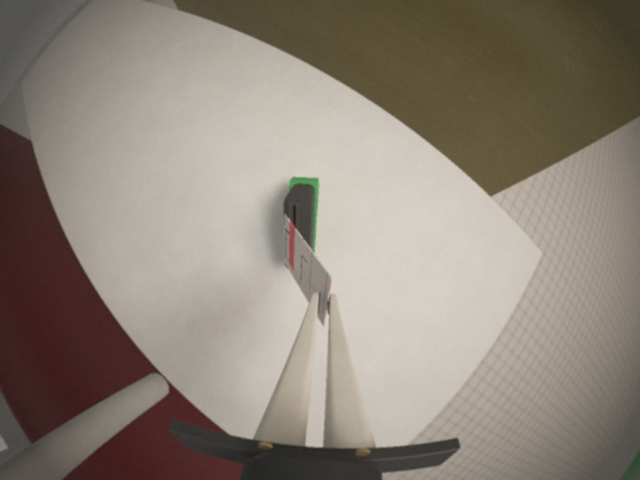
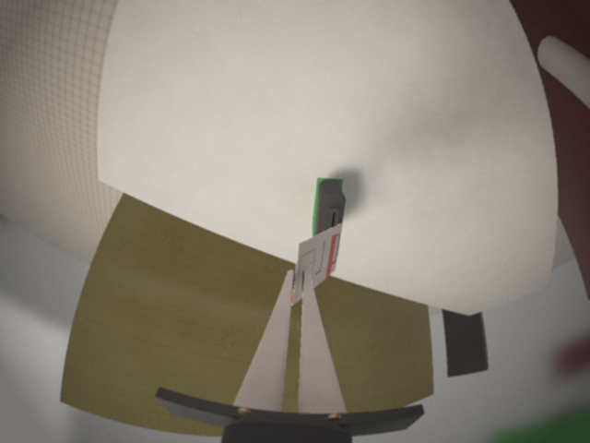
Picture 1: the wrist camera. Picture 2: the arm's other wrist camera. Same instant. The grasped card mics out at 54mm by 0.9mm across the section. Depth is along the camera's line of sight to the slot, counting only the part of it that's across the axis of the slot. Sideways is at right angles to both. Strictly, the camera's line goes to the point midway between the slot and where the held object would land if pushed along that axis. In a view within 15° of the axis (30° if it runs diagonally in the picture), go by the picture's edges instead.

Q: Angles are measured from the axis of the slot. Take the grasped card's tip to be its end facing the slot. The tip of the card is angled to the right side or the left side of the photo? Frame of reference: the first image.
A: It is angled to the left side.

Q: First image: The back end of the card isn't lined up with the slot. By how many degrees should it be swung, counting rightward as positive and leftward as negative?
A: -31.9°

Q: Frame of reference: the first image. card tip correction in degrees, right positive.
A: 31.9

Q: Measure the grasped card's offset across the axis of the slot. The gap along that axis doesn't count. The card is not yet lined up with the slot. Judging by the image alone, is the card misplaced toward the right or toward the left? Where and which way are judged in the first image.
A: Toward the left
